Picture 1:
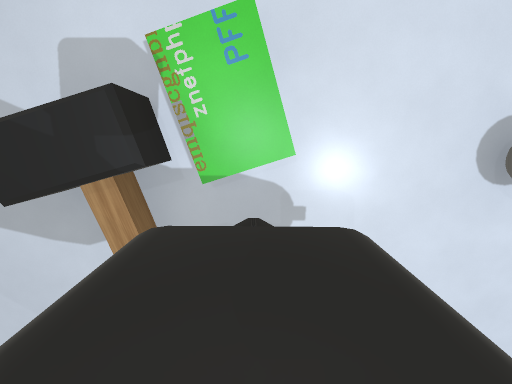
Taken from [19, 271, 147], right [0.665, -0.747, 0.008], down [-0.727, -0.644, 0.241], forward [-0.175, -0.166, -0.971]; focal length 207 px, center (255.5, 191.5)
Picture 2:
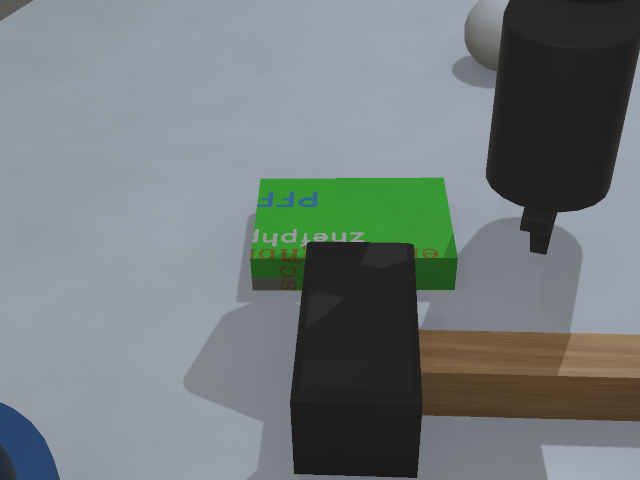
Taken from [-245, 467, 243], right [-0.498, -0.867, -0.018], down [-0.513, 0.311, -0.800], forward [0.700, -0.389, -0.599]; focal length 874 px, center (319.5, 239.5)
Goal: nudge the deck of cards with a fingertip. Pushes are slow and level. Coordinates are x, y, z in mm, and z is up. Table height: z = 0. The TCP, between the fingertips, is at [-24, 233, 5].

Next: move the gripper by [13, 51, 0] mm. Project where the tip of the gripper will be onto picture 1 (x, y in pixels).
[209, 162]

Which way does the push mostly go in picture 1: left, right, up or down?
up

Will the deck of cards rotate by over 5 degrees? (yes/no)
yes
